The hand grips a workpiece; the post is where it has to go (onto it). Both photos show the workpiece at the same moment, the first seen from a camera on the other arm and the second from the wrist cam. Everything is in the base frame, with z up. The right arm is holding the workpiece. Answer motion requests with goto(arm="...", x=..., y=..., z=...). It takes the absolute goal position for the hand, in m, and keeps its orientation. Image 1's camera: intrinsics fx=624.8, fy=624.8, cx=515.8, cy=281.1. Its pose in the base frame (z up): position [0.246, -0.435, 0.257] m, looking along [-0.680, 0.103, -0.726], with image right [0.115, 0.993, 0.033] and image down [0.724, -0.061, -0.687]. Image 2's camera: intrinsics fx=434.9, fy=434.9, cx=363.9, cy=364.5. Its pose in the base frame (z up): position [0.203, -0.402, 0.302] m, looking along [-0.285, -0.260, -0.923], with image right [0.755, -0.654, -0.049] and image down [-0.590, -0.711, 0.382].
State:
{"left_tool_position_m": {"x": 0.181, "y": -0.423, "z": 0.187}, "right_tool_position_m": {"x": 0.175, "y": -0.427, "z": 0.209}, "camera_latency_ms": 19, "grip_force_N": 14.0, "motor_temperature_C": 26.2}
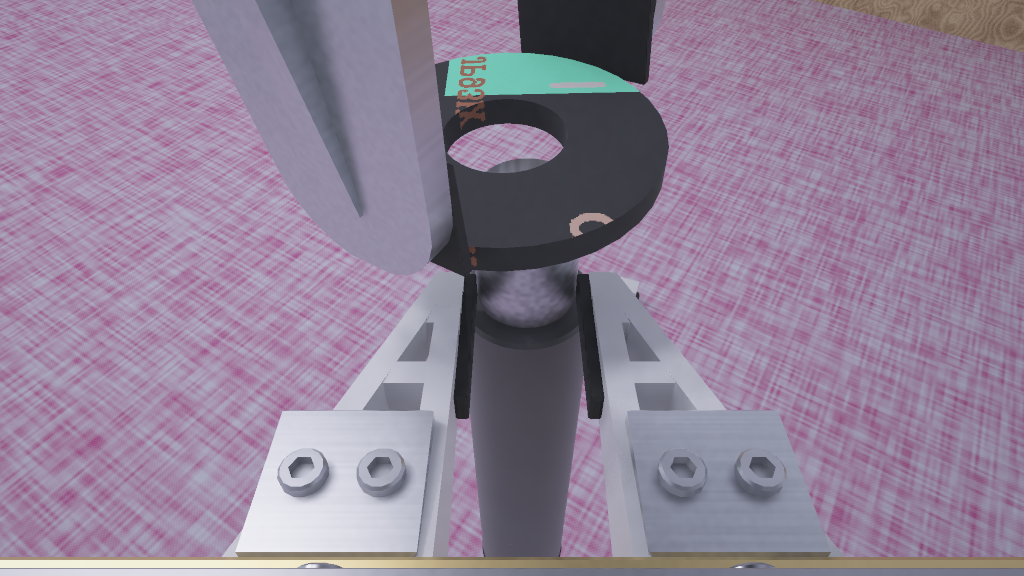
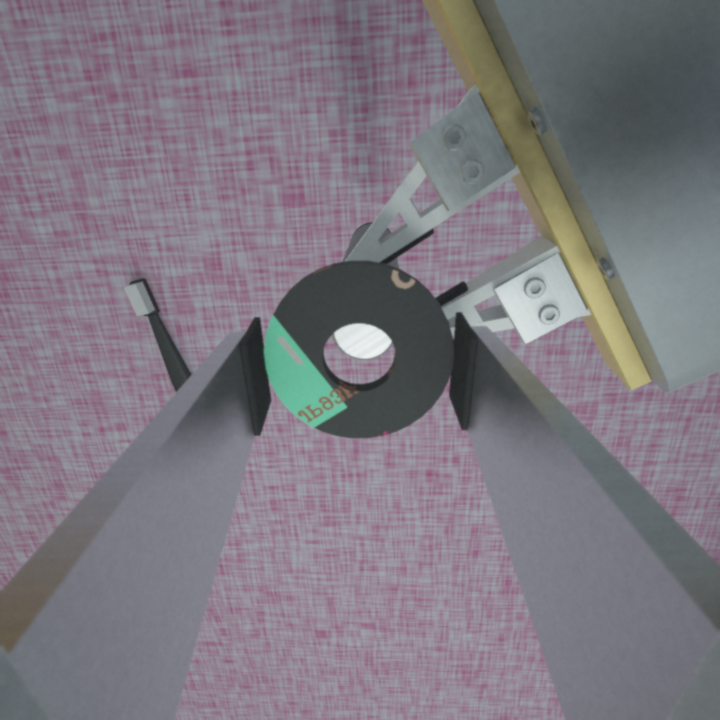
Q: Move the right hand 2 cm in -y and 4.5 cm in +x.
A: goto(arm="right", x=0.220, y=-0.447, z=0.209)
